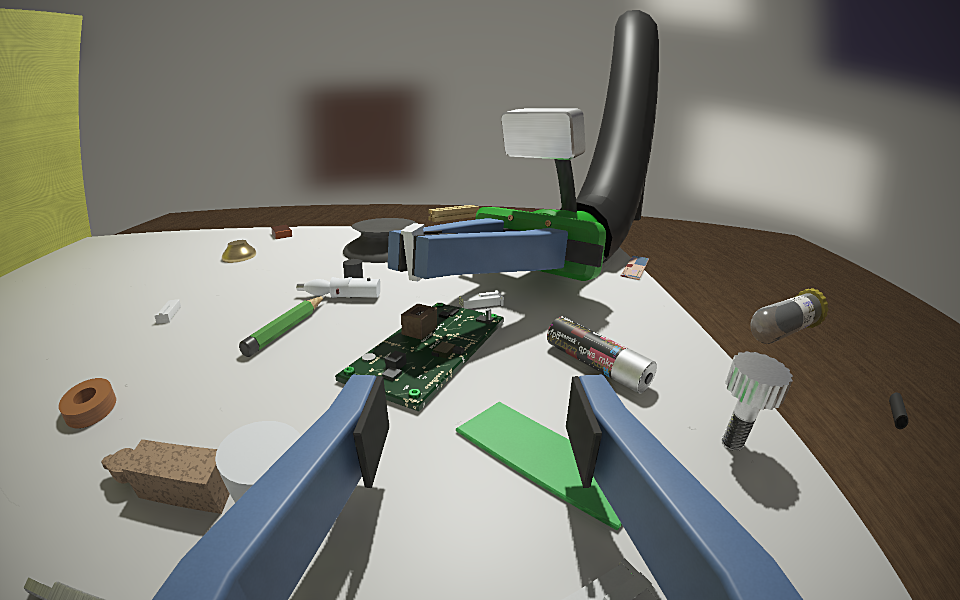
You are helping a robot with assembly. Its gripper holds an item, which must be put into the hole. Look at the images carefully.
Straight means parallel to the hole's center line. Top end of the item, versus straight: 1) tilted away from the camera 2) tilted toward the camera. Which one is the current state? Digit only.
2

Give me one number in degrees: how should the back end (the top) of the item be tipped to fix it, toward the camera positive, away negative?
-6°

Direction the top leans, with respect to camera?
Toward the camera.

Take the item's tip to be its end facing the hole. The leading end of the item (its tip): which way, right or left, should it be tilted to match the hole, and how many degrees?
Left, 5°

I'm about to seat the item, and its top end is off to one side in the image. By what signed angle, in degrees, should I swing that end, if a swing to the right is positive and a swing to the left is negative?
5°

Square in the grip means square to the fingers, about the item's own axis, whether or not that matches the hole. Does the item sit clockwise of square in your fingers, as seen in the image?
No
